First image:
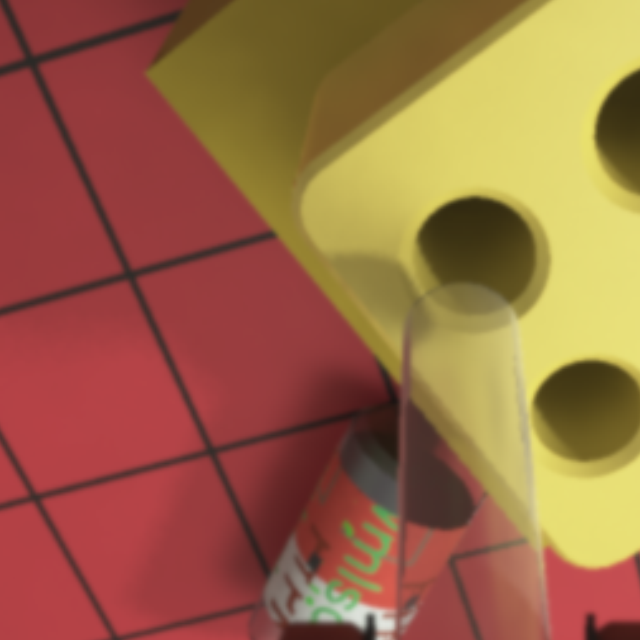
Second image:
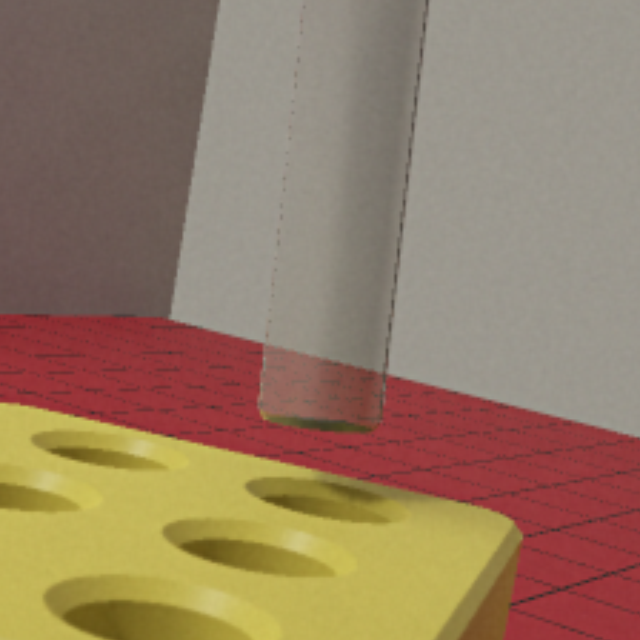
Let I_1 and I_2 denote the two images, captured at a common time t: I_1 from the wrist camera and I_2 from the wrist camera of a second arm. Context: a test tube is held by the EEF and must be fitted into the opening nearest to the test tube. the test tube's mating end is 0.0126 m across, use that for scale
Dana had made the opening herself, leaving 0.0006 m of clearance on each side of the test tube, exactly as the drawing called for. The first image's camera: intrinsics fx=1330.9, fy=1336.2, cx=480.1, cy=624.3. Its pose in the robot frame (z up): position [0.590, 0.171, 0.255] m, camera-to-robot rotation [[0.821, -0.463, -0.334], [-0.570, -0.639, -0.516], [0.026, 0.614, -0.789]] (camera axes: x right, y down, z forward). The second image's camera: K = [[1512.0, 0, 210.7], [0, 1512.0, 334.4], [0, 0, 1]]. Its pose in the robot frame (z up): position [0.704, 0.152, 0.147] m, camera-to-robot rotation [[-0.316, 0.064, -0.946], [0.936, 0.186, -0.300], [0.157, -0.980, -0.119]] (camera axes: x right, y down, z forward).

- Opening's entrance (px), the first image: (474,262)
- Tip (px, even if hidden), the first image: (460,331)
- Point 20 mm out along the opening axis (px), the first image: (479,345)
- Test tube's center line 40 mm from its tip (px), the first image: (470,571)
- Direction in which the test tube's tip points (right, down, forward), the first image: [-0.03, -0.67, 0.74]
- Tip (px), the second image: (318,424)
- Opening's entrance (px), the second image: (327,499)
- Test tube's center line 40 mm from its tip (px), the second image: (362,29)
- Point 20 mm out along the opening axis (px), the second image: (361,301)
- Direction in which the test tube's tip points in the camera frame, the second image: [-0.11, 0.99, 0.06]
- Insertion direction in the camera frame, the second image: [-0.16, 0.98, 0.12]
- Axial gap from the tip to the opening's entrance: 0.65 cm
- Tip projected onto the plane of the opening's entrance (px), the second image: (308,485)
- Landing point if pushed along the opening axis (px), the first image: (460,305)
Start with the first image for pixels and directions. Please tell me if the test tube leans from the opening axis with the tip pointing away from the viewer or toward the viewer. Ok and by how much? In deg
Toward, 4.5°
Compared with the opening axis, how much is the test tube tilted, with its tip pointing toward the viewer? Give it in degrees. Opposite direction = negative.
+4.5
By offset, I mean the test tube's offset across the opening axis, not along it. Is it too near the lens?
No
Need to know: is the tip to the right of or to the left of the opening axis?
Left
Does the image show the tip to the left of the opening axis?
Yes
